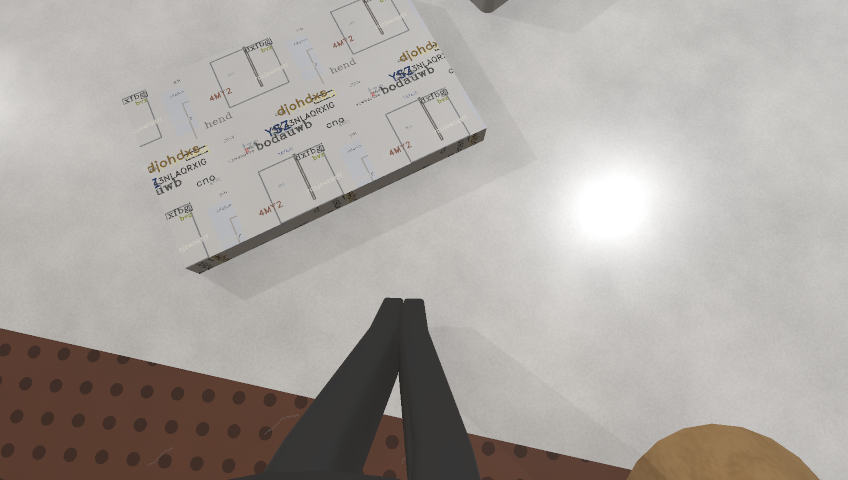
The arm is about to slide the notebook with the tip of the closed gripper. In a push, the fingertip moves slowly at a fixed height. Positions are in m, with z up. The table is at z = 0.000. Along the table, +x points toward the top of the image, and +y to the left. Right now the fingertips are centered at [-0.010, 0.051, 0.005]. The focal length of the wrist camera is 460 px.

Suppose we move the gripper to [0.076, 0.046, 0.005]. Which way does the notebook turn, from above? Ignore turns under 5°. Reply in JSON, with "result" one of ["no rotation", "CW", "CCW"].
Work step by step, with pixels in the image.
The push goes from [403, 321] to [418, 120].
In the image, it goes mostly up.
The center of mass is at [304, 117].
The push's line passes right of the center of mass.
Pushing up, right of the center of mass, turns it counterclockwise.
Answer: {"result": "CCW"}
